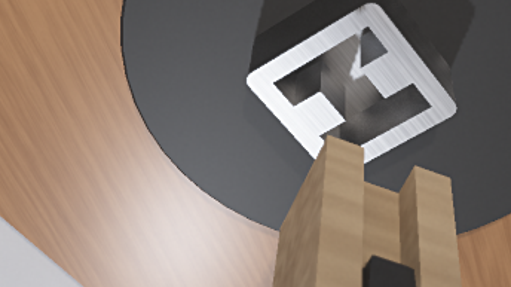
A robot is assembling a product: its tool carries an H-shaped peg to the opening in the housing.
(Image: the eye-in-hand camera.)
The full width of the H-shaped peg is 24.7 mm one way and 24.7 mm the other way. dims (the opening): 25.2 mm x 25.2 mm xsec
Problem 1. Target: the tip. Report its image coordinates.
[363, 203]
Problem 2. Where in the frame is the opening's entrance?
[352, 95]
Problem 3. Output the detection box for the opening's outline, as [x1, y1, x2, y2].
[275, 32, 428, 152]
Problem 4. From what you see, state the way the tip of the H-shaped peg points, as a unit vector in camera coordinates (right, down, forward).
[0.03, -0.51, 0.86]
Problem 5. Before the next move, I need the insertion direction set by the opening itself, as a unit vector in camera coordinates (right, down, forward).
[0.00, -0.52, 0.86]
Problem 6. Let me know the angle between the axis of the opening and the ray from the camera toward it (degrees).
35°
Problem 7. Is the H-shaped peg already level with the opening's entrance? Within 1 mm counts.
No
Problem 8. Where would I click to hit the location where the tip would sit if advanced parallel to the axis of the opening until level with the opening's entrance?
[361, 105]
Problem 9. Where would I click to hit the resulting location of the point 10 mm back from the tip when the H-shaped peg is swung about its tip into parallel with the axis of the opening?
[364, 240]
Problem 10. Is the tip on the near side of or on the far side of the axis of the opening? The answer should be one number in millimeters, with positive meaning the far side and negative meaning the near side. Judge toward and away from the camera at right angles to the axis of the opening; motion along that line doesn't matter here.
3
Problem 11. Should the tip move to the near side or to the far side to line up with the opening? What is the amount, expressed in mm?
Near side, 3 mm
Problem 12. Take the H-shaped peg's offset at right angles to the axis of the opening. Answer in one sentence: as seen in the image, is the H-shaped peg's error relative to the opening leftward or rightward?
Its error is rightward.
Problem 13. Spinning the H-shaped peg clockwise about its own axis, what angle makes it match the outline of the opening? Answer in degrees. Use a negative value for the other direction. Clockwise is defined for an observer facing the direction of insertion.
33
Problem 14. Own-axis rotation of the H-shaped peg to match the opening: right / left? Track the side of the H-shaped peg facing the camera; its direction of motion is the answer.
Right
